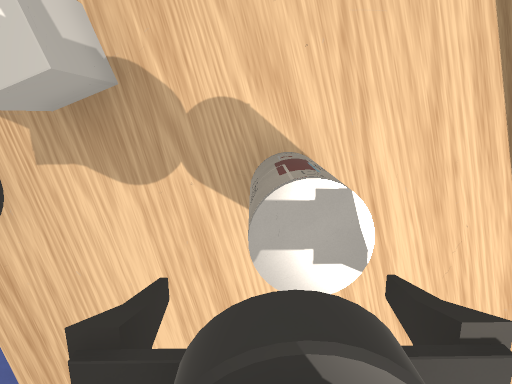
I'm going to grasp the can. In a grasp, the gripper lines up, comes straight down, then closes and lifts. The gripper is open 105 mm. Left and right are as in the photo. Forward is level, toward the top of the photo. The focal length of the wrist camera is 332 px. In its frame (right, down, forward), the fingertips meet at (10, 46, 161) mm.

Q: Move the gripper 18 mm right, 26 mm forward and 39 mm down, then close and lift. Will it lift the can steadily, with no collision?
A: Yes

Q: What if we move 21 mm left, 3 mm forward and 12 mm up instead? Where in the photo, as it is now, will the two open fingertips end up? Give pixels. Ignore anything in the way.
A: (114, 296) and (350, 293)

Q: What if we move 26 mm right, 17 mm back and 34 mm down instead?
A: (227, 285) and (404, 283)

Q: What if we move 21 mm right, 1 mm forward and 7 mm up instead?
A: (210, 293) and (437, 291)

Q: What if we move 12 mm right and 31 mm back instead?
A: (197, 343) and (405, 340)

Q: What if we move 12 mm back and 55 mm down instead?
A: (190, 262) and (351, 260)

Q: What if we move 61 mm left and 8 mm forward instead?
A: (38, 274) and (259, 271)

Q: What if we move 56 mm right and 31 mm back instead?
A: (283, 343) and (490, 340)
